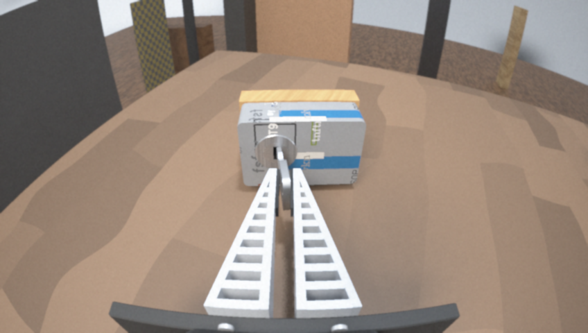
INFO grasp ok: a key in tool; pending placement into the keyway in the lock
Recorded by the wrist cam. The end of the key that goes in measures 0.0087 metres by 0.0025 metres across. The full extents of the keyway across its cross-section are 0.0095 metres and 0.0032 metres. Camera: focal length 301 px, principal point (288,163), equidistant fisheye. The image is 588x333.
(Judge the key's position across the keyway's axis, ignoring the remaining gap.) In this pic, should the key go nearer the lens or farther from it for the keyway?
Farther
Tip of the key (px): (278,149)
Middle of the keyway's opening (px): (276,153)
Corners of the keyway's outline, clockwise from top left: (273,146), (278,146), (278,159), (273,159)
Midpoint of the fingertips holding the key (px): (284,173)
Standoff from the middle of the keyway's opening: 0 mm
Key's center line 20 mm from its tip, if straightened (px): (278,170)
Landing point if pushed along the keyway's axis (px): (278,148)
